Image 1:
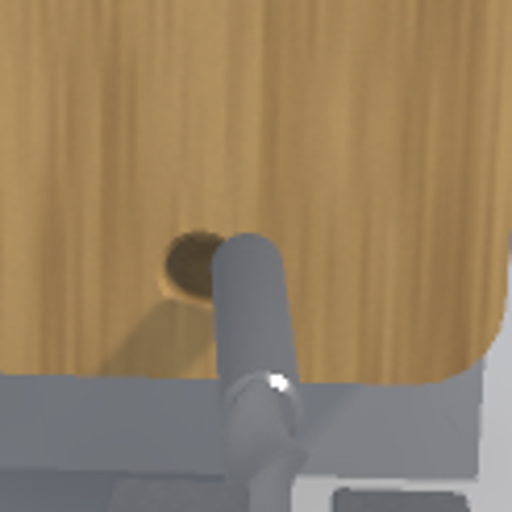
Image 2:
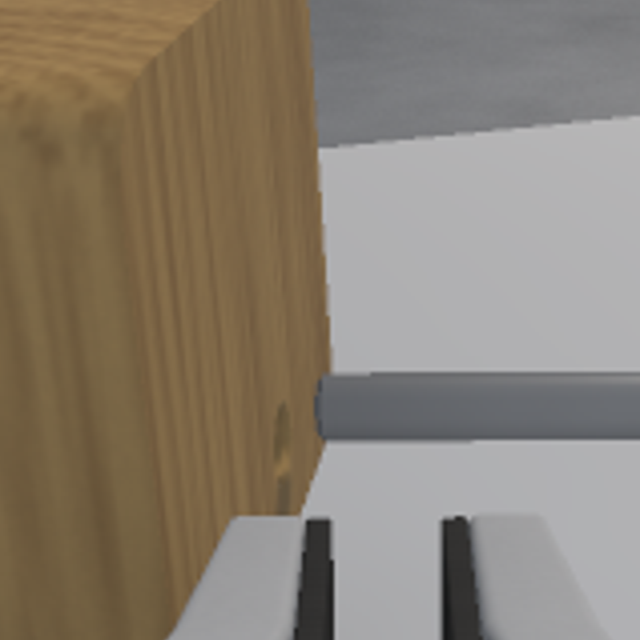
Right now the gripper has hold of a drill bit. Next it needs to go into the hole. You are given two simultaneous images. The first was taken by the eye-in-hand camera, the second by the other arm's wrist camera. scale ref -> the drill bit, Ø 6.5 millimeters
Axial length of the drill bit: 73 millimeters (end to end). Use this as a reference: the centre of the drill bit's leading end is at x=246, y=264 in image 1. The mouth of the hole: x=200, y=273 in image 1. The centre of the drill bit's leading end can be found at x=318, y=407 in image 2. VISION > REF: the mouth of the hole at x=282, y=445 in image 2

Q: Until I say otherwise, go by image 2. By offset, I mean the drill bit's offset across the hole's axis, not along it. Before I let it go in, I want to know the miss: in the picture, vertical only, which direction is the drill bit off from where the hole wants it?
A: Up
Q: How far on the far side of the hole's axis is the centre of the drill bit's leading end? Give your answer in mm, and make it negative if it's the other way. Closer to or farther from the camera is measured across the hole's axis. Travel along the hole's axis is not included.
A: 3
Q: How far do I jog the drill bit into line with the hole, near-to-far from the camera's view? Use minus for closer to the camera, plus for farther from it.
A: -3 mm
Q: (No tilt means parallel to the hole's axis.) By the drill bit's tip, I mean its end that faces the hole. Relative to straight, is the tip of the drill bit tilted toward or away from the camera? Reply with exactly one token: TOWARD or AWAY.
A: TOWARD
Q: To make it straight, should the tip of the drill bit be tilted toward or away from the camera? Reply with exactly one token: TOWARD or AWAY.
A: AWAY
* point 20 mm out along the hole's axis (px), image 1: x=194, y=357
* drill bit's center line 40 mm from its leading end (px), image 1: x=265, y=453
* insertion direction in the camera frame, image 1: [0.04, -0.32, 0.95]
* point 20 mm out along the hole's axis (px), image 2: x=498, y=448
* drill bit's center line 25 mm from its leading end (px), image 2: x=584, y=406
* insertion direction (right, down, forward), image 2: [-0.99, -0.01, 0.13]
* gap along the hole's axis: 3 mm
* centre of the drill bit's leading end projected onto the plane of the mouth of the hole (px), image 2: x=289, y=406
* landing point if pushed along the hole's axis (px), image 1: x=247, y=254
